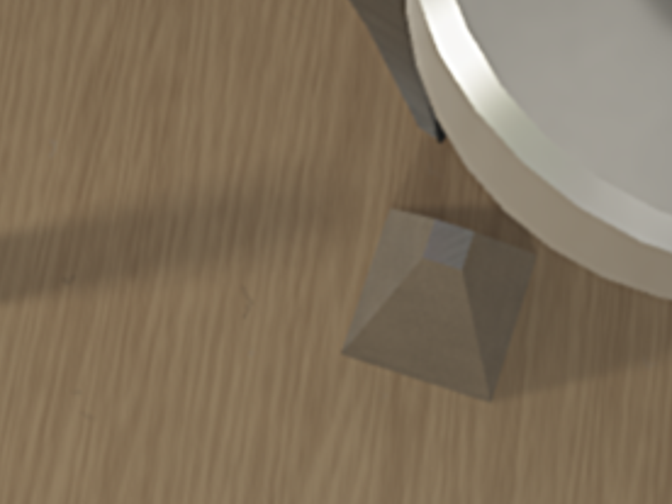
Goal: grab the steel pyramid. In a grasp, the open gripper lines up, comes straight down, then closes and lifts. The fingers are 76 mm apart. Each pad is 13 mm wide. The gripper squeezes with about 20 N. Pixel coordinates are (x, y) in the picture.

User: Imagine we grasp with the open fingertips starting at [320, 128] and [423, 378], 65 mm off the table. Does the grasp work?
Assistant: No
